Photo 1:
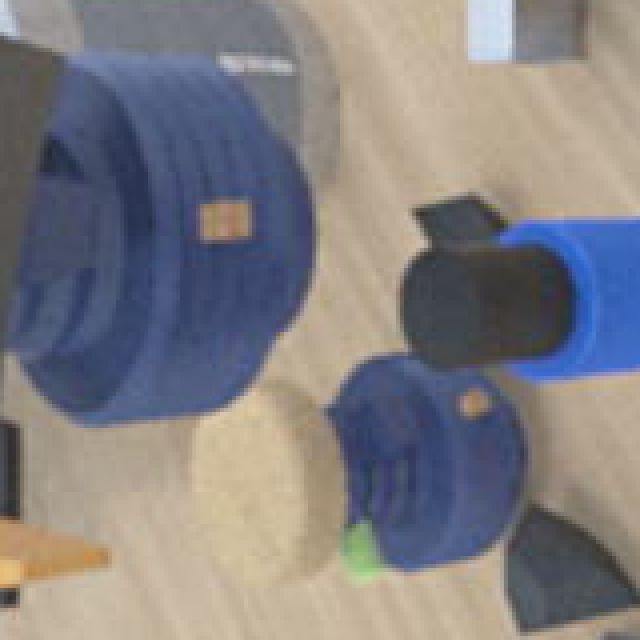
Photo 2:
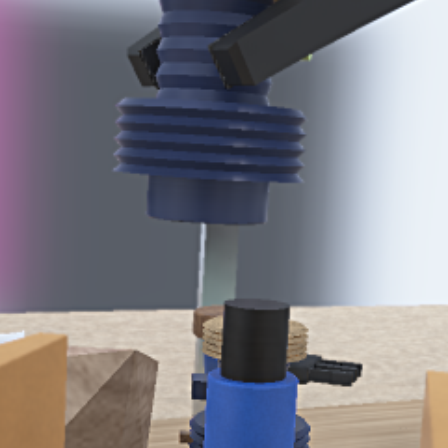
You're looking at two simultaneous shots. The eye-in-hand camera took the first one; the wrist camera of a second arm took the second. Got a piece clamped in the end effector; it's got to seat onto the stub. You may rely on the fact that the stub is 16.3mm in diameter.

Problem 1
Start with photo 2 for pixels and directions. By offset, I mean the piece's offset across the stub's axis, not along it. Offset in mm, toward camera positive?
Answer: 8.7 mm

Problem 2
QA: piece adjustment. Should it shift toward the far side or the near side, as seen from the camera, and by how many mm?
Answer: Far side, 8.7 mm

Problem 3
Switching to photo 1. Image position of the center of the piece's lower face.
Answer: (252, 234)

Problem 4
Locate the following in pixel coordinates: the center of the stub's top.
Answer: (438, 309)

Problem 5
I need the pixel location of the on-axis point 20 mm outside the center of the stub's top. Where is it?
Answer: (315, 318)

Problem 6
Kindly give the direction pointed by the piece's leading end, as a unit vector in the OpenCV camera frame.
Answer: [0.79, -0.03, 0.62]

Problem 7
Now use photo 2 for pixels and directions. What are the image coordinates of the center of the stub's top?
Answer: (257, 304)

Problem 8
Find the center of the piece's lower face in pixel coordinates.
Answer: (207, 218)

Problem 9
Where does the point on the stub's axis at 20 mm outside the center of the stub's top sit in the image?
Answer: (262, 222)

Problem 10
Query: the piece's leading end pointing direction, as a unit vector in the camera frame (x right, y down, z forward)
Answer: [-0.06, 0.99, 0.11]

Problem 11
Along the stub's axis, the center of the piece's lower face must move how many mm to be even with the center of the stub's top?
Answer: 20.8 mm

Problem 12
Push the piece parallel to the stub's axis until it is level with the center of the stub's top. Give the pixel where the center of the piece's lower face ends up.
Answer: (202, 307)

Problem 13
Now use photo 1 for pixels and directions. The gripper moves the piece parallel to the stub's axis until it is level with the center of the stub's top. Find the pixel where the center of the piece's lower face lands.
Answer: (377, 230)
